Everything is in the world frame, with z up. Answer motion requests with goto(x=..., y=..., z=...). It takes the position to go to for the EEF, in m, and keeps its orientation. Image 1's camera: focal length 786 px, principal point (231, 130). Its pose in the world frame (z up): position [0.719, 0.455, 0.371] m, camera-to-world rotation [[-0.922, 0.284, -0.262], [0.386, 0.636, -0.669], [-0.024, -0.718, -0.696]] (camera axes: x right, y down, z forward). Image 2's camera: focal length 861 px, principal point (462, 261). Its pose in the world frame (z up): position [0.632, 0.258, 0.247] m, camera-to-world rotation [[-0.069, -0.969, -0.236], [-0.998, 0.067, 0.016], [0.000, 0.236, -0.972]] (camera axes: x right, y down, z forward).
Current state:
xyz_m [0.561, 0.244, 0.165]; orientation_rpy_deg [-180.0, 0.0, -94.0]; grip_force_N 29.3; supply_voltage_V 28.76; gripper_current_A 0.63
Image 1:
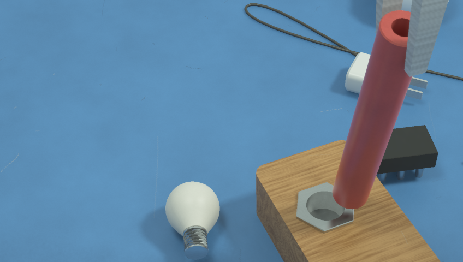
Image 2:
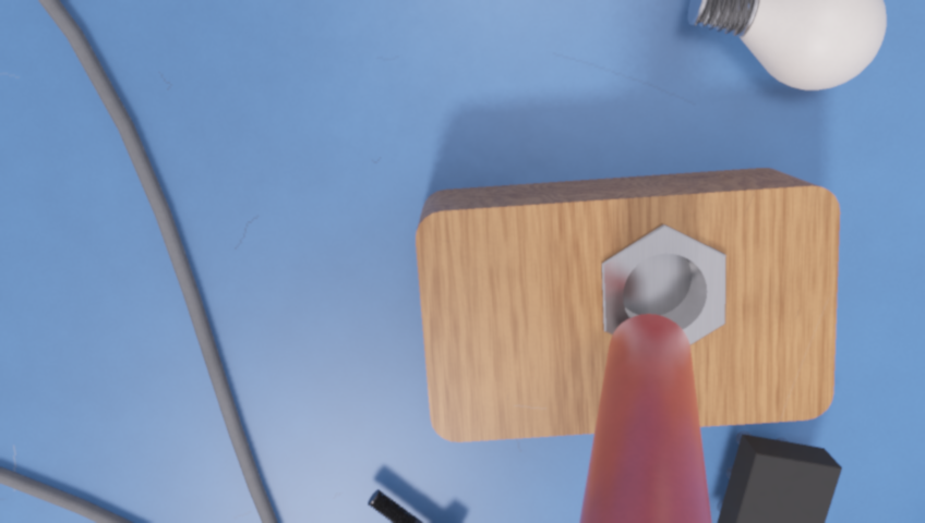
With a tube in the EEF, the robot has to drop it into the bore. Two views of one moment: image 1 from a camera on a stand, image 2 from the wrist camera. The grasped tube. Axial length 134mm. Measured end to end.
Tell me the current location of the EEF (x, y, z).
[0.561, 0.244, 0.165]
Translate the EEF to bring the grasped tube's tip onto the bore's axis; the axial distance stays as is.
goto(x=0.572, y=0.237, z=0.165)
